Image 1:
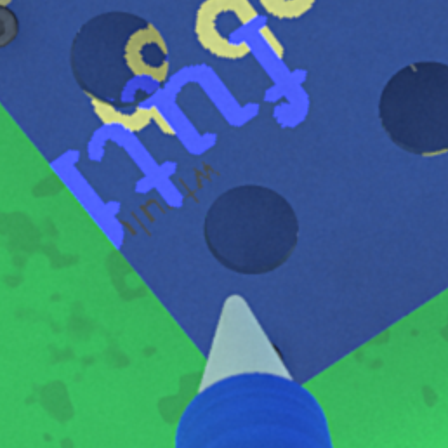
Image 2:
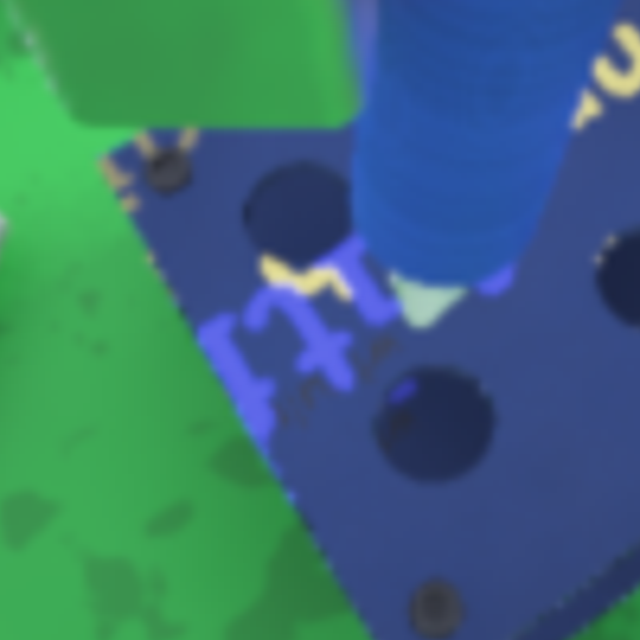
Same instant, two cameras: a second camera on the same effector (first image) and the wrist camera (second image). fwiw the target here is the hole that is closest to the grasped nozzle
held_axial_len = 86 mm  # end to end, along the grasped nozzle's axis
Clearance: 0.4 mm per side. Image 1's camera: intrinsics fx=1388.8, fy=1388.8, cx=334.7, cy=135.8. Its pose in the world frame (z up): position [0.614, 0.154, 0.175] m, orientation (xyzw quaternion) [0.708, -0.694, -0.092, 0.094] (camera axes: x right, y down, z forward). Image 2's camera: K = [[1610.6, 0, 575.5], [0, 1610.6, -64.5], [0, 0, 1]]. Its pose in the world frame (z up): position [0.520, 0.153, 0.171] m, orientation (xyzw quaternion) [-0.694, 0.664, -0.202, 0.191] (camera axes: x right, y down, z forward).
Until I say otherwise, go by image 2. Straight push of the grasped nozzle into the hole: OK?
Not yet. Swing the grasped nozzle's rear end 6° left and 4° away from the camera, pivoting on its leading end. Shift the grasped nozzle 1.2 mm toward the camera. Then guide it straight in.
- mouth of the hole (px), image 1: [251, 230]
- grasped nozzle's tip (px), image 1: [235, 305]
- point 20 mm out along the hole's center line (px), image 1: [239, 293]
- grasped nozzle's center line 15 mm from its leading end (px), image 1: [243, 375]
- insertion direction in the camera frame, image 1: [0.00, -0.26, 0.97]
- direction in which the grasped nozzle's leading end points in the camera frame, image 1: [-0.12, -0.30, 0.95]
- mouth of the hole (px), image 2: [435, 422]
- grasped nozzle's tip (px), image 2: [419, 314]
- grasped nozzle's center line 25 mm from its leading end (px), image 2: [444, 205]
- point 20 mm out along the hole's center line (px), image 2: [423, 354]
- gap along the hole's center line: 26.3 mm
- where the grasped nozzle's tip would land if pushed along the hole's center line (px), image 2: [435, 409]
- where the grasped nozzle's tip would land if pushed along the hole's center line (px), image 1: [250, 220]
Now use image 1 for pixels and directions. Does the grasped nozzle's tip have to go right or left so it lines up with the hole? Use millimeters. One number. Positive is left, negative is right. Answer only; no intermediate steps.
-0.3
